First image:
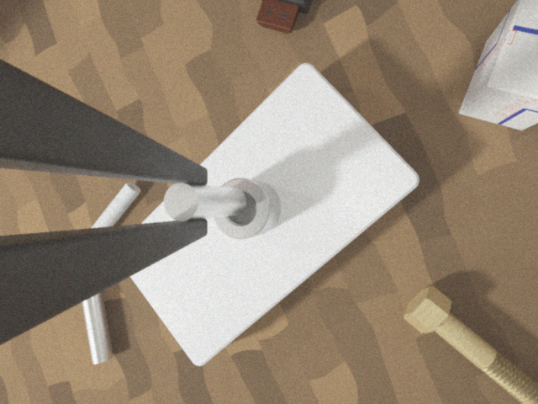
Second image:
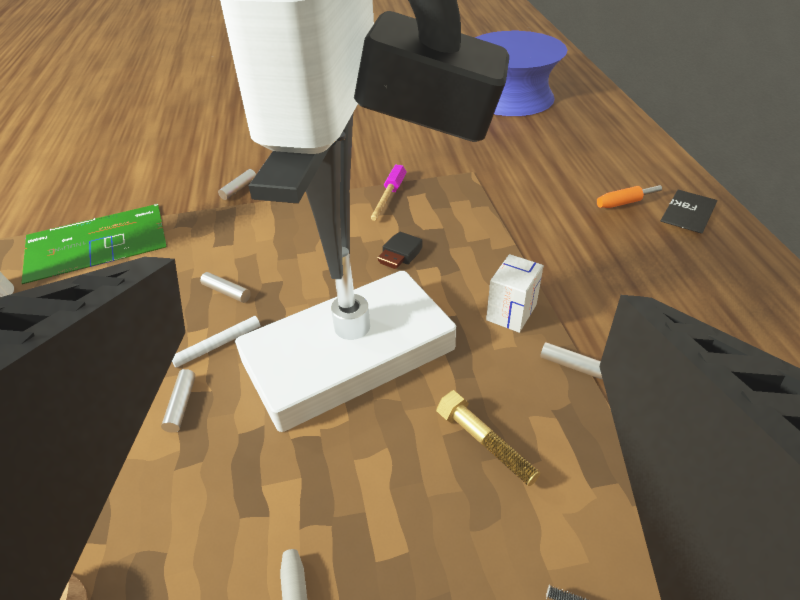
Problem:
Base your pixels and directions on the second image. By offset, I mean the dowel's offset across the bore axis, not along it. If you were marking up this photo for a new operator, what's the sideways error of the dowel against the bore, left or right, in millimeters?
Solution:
Left, 1.2 mm

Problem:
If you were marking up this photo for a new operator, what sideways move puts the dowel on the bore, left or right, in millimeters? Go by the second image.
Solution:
Right, 1.2 mm

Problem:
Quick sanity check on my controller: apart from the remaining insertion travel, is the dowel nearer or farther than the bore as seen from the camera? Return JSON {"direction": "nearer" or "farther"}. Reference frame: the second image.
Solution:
{"direction": "farther"}

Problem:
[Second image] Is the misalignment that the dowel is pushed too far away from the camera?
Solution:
Yes

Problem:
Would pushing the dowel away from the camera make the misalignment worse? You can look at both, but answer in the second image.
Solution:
Yes
